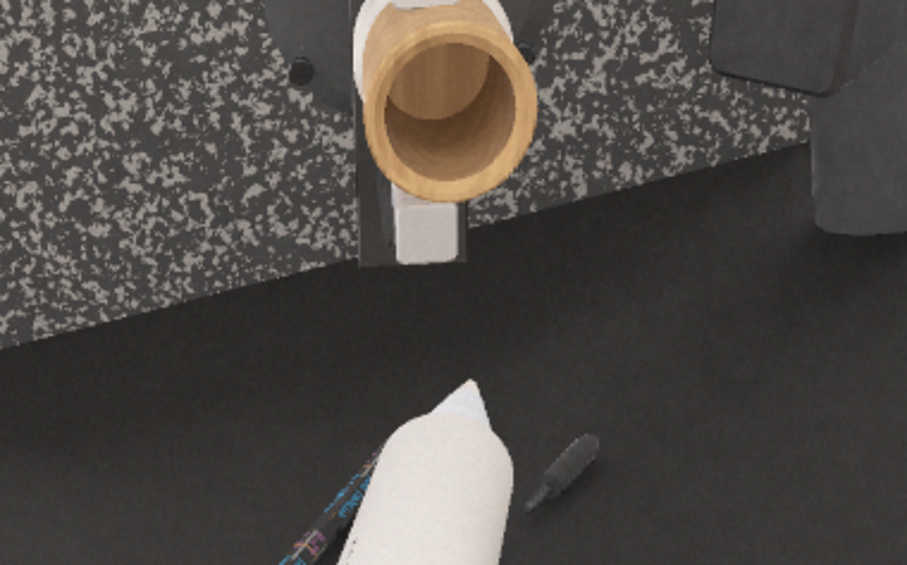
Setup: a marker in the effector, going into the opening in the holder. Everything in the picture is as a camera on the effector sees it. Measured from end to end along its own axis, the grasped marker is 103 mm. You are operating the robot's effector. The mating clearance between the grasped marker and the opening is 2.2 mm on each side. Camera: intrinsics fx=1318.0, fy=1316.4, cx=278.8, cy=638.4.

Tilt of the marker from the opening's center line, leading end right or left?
Right
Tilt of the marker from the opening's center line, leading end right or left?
Right
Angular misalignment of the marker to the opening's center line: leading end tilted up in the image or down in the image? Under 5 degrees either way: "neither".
neither
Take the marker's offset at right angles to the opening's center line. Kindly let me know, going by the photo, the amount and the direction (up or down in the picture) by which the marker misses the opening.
Down, 18.8 mm
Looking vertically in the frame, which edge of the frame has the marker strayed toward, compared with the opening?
The bottom edge
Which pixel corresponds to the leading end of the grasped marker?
(470, 386)
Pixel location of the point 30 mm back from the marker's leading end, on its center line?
(434, 512)
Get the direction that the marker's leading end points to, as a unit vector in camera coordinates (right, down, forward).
[0.23, -0.53, 0.82]
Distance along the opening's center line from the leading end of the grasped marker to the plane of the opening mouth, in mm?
Unclear from nearly end-on: probably 37 to 57 mm. A side view would help.
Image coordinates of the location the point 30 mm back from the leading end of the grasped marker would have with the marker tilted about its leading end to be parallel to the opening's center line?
(495, 512)
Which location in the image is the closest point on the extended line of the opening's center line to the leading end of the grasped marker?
(479, 207)
